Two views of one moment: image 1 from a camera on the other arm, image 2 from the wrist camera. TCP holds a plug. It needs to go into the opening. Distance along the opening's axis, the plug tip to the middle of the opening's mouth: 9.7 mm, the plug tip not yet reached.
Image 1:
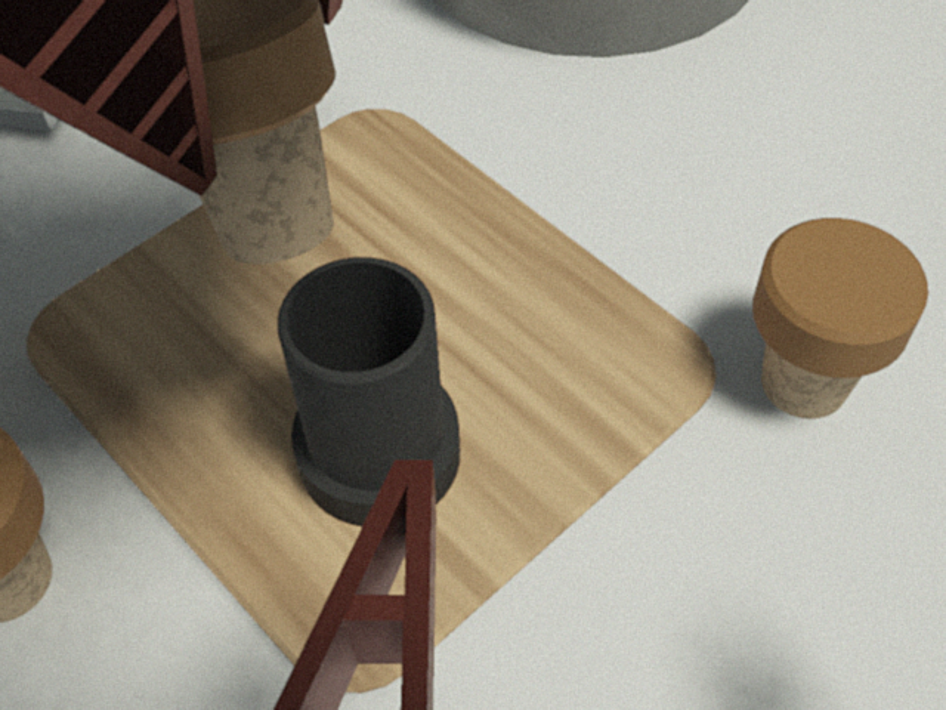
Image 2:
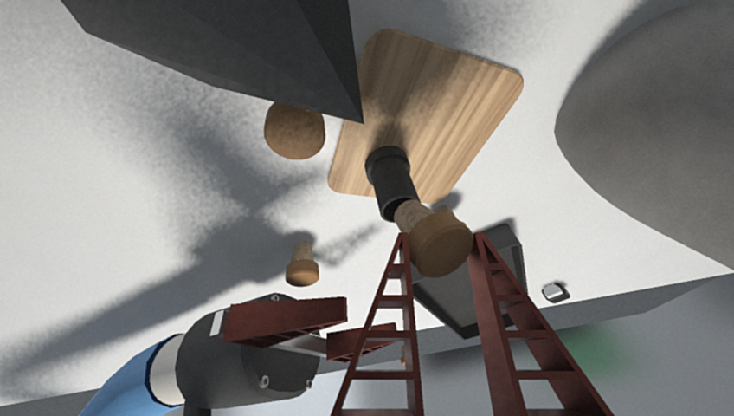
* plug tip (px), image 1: (279,233)
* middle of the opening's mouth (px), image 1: (356,315)
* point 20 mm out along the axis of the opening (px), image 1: (335,196)
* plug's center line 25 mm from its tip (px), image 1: (212,15)
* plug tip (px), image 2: (408,214)
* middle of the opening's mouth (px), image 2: (400,210)
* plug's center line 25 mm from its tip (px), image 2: (447,254)
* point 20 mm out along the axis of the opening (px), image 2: (413,248)
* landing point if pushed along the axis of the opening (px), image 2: (402,196)
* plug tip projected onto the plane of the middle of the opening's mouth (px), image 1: (292,288)
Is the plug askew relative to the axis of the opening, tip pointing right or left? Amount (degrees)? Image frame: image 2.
left, 16.7 degrees
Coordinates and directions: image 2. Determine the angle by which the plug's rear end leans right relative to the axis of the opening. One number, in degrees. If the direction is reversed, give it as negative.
+16.7
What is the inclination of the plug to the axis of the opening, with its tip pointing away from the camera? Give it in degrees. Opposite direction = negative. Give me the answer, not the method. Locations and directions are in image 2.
+12.4
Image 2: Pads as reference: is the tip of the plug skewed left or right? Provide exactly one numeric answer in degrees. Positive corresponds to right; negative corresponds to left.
-20.7
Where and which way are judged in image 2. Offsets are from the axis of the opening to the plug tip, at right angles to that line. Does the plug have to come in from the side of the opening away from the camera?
No
